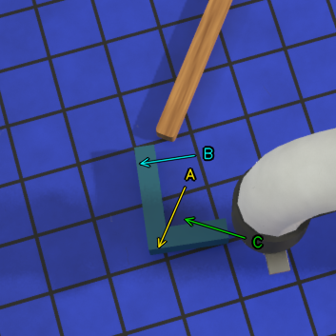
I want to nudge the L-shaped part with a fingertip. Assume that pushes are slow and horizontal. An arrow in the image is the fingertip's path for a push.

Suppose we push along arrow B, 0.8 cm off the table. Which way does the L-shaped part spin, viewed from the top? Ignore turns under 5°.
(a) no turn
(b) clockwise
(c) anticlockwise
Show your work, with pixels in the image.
The push goes from (194, 155) to (141, 163).
In the image, it goes mostly left.
The center of mass is at (168, 212).
The push's line passes above the center of mass.
Pushing left, above the center of mass, turns it counterclockwise.
Answer: c
